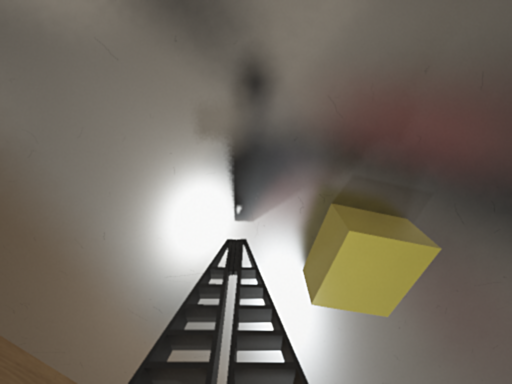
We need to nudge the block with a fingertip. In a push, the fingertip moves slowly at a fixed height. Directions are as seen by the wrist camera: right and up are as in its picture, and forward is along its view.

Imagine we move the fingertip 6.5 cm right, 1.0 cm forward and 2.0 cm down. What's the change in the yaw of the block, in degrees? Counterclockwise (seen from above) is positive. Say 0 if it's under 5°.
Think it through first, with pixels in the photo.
The push goes from [236, 241] to [339, 268].
In the photo, it goes mostly right.
The center of mass is at [360, 261].
The push's line passes below the center of mass.
Pushing right, below the center of mass, turns it counterclockwise.
Answer: 24

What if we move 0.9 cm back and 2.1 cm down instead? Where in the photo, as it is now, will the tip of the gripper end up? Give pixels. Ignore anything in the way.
[235, 282]
